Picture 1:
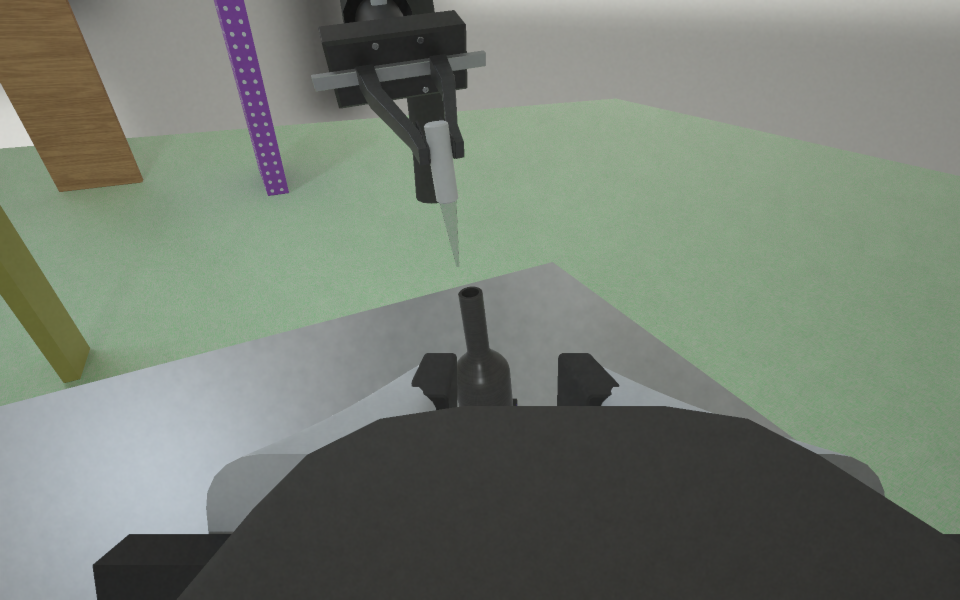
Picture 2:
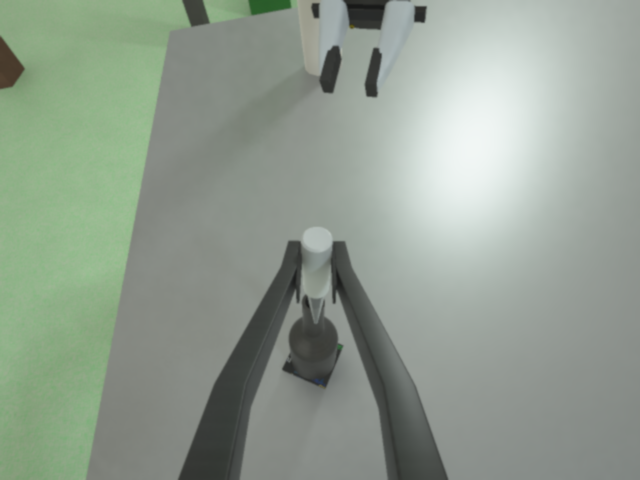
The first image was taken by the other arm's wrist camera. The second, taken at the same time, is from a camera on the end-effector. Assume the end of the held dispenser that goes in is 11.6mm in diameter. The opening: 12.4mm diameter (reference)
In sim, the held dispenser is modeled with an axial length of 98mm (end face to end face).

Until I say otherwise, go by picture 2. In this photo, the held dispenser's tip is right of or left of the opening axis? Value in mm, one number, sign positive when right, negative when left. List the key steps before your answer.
Tip at [315, 322], opening at [313, 301]
Gap along the axis ≈ 11.3 mm
Pushed straight in, it lands at [315, 328]
Its miss has a component of 2.5 px right
Scale that way ≈ 1.38 px/mm
Offset = 2.5 / 1.38 = 1.8 mm
So: 1.8

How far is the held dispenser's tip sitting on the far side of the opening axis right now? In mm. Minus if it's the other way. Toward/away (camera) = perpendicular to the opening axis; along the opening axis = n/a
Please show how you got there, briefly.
Picture 2: tip at [315, 322], opening at [313, 301]
Picture 1: tip at [457, 266], opening at [470, 292]
Let g be the gap along the axis, d the offset away from picture 2's camera, and s the offset to the right in picture 2
s ≈ 1.8 mm
In picture 2 it looks -13.8 mm out along the axis: 0.43 g + 0.9 d - 0.01 s = -13.8
In picture 1 it looks 20.1 mm out along the axis: 0.85 g - 0.51 d - 0.11 s = 20.1
Solving: g = 11.4 mm, d = -20.8 mm
So: -20.8

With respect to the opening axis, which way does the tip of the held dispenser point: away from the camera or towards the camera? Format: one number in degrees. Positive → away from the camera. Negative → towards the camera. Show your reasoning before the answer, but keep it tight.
If it were straight, the held dispenser would be seen about 23° from end-on
It's seen about 23° from end-on
Its back end leans 23 - 23 = 0°
So: 0
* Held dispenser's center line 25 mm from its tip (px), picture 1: [453, 234]
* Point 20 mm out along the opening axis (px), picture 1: [466, 267]
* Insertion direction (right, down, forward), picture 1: [0.11, 0.83, 0.54]
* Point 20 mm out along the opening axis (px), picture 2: [313, 288]
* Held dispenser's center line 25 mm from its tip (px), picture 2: [316, 306]
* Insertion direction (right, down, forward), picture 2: [-0.01, 0.58, 0.82]
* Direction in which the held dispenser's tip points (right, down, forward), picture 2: [-0.01, 0.58, 0.82]
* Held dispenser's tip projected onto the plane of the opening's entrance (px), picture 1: [459, 279]

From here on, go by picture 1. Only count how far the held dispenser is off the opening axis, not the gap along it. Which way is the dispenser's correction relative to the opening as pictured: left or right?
Right

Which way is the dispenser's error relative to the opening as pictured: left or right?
Left
